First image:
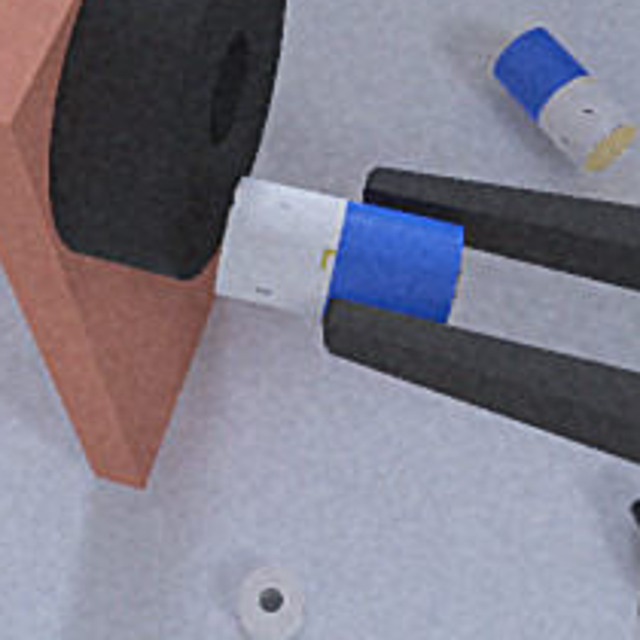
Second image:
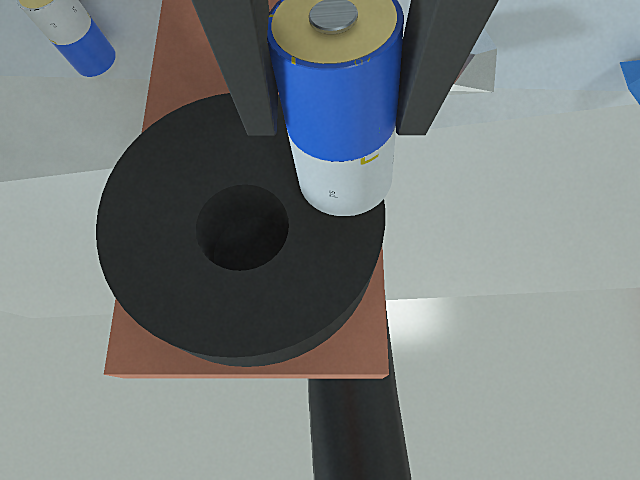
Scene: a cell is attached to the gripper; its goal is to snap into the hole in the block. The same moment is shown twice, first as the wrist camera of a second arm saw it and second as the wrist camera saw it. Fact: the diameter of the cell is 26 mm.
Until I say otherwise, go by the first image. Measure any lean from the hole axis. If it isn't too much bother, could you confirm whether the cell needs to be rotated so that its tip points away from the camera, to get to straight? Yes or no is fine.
Yes
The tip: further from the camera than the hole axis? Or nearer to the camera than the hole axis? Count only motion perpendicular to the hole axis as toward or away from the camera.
nearer
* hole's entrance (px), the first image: (229, 89)
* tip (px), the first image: (228, 234)
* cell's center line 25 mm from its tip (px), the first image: (339, 259)
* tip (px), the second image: (345, 177)
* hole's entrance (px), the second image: (242, 226)
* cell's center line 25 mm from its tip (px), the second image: (340, 114)
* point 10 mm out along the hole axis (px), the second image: (236, 212)
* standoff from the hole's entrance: 8.7 mm
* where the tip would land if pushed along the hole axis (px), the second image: (343, 191)
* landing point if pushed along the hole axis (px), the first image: (190, 224)
